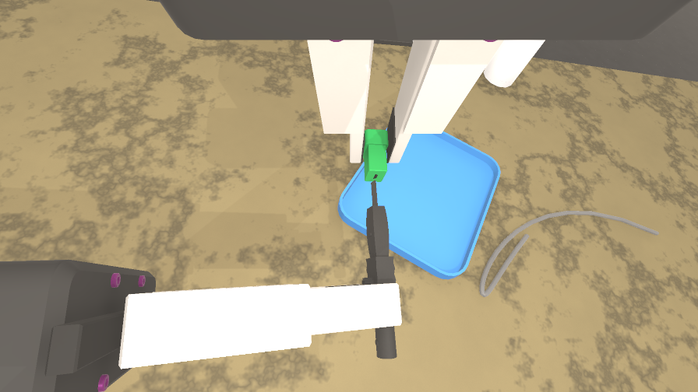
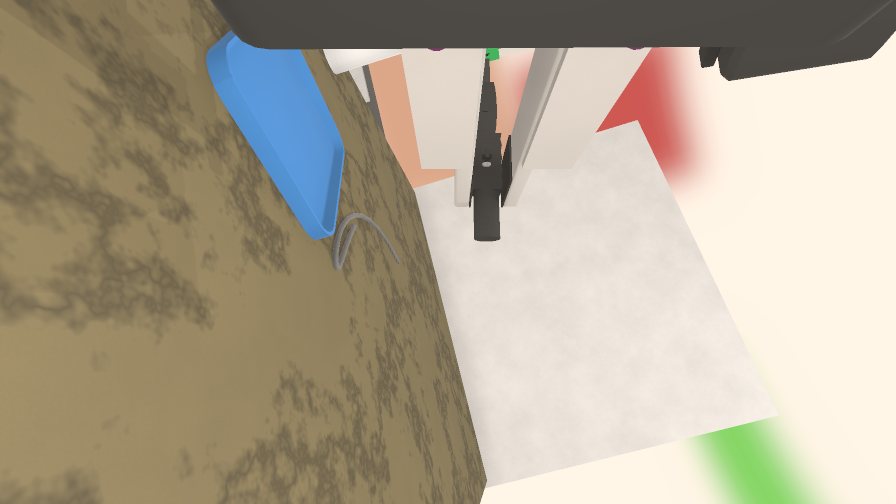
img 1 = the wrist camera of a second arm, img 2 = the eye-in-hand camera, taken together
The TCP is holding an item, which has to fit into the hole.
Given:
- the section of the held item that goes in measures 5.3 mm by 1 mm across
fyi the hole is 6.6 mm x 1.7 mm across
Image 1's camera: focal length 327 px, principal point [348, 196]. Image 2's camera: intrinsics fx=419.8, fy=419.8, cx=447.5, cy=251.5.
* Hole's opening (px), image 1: [375, 176]
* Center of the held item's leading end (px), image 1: [373, 181]
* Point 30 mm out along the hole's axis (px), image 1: [378, 230]
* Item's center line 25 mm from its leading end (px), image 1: [377, 227]
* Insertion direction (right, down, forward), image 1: [-0.02, -0.93, 0.36]
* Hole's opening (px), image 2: [483, 55]
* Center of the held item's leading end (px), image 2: [483, 59]
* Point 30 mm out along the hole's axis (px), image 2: [491, 110]
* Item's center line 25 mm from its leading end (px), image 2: [484, 107]
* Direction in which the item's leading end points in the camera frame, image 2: [0.00, -0.98, 0.22]
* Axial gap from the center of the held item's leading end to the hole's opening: 2.9 mm
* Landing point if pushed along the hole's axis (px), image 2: [482, 53]
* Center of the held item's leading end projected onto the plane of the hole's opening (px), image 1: [373, 176]
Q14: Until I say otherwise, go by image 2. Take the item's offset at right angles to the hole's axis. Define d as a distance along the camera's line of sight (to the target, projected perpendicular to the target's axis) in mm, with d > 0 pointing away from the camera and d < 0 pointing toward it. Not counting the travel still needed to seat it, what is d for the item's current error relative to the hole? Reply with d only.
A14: -1.2
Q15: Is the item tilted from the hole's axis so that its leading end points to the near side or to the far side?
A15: Near side
